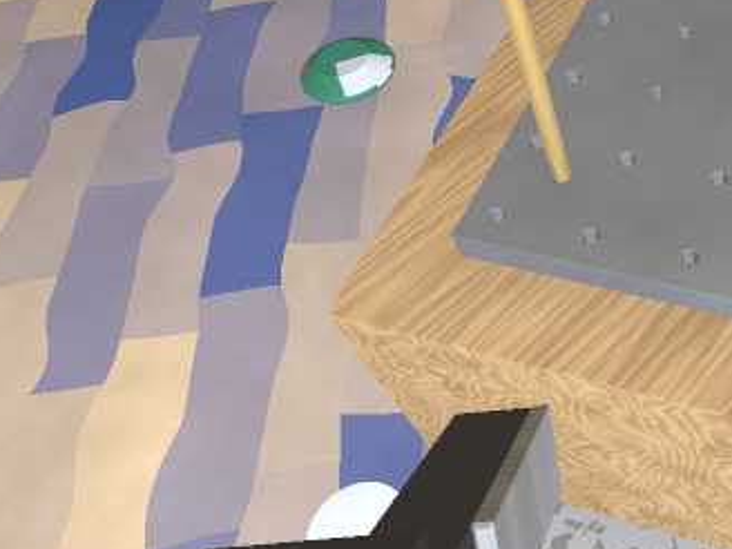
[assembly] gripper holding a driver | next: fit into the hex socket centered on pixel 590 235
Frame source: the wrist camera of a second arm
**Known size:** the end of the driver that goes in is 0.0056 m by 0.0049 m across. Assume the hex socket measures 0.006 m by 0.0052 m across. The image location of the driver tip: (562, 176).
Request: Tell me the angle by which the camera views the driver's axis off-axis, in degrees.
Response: 42°

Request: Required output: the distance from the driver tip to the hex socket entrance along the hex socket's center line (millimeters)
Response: 2.7 mm

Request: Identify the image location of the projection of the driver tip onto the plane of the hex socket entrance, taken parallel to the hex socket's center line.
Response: (564, 182)

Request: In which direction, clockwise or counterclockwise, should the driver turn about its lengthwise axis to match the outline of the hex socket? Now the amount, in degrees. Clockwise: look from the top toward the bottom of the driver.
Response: Can't tell exactly from this view: probably between 22° clockwise and 12° counterclockwise. A closer look or another angle would help.

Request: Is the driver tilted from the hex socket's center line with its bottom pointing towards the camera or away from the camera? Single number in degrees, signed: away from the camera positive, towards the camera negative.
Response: 0

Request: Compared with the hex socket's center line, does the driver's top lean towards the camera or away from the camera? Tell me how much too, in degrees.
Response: 0°

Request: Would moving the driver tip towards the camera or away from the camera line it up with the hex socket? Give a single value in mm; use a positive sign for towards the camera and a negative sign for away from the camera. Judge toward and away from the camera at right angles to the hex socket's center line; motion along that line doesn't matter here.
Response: 22.8
